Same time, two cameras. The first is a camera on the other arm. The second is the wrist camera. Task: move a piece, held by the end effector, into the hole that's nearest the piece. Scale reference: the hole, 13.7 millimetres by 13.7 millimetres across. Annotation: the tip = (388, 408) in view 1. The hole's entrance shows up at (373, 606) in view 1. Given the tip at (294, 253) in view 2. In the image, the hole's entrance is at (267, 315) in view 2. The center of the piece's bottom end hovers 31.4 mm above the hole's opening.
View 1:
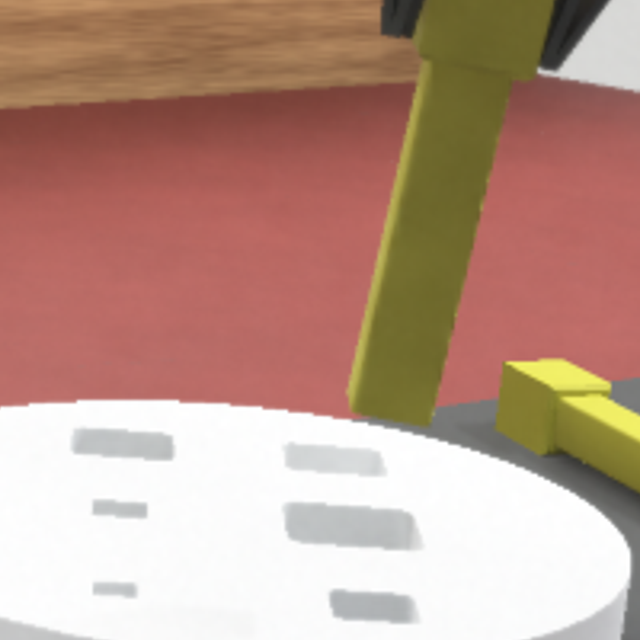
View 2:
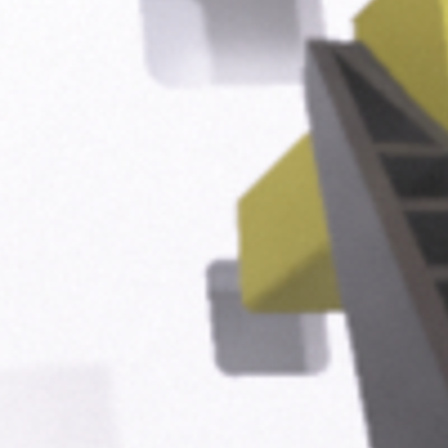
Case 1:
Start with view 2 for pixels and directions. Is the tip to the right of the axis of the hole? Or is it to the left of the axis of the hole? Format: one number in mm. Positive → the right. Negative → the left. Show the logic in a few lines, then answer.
Tip at (294, 253), hole at (267, 315)
Gap along the axis ≈ 31.4 mm
Pushed straight in, it lands at (257, 319)
Its miss has a component of 10.4 px to the left
Scale that way ≈ 8.56 px/mm
Offset = 10.4 / 8.56 = 1.2 mm
So: -1.2

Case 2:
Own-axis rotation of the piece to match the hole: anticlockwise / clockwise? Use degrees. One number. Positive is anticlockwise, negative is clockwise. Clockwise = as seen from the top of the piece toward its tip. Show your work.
Across its tip, its midline runs from (289, 195) to (300, 313)
Matched to the hole, that would run from (288, 195) to (301, 313)
So it's rolled about 1° clockwise
So: +1
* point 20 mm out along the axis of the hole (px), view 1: (388, 481)
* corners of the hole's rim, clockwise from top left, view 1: (326, 588), (413, 594), (423, 625), (332, 619)
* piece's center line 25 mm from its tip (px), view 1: (425, 248)
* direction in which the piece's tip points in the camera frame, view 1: [-0.22, 0.93, 0.28]
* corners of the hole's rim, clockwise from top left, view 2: (202, 257), (318, 254), (334, 374), (215, 378)
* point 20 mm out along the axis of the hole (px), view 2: (291, 275)
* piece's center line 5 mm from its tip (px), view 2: (307, 244)
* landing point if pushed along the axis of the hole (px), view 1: (366, 606)

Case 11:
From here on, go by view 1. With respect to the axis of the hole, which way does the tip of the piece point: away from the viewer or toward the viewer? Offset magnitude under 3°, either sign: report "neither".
neither
